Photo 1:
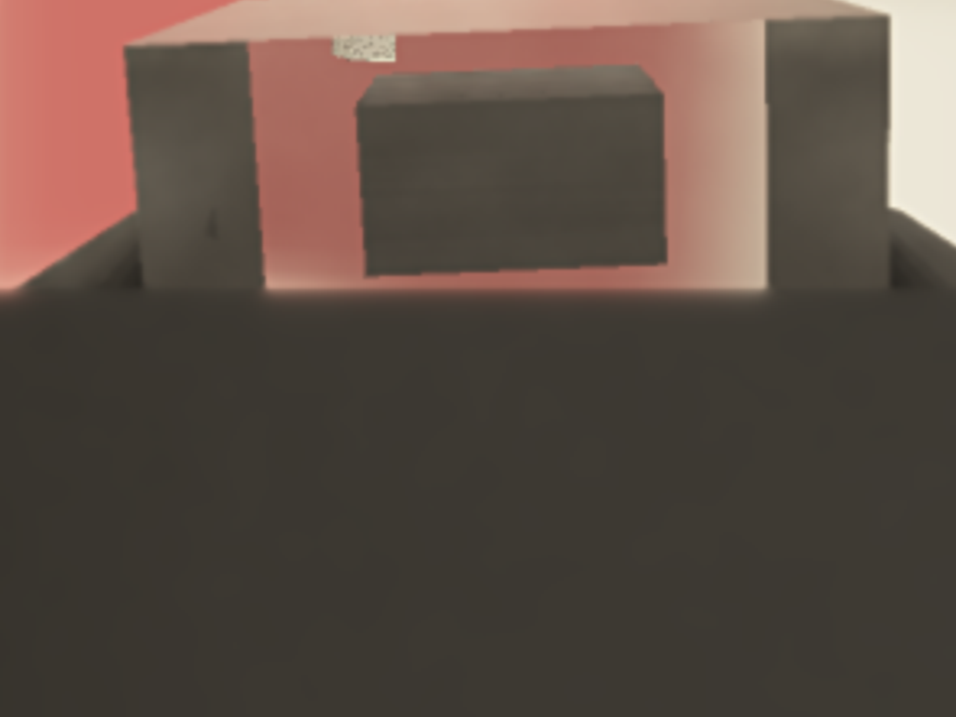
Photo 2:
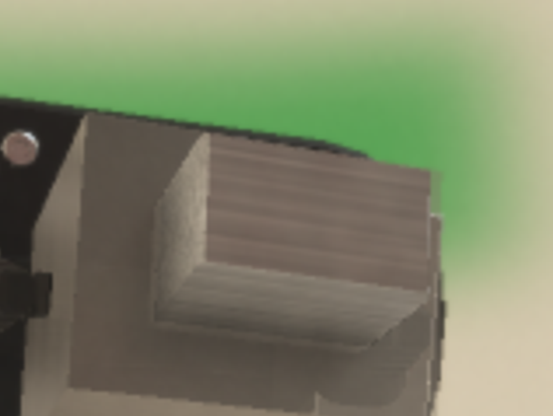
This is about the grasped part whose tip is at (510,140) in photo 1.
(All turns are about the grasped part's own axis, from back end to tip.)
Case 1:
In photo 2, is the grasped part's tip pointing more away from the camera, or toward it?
toward

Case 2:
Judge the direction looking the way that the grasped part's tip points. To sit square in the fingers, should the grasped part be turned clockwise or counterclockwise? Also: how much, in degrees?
clockwise, 2.2 deg

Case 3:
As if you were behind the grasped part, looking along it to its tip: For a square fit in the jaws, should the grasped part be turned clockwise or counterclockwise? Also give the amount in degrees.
clockwise, 2.2 deg

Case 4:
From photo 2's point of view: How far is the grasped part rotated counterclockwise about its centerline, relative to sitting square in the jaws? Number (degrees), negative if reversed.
-2.2

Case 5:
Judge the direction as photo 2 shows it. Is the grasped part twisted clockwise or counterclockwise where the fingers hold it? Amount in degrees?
clockwise, 2.2 deg
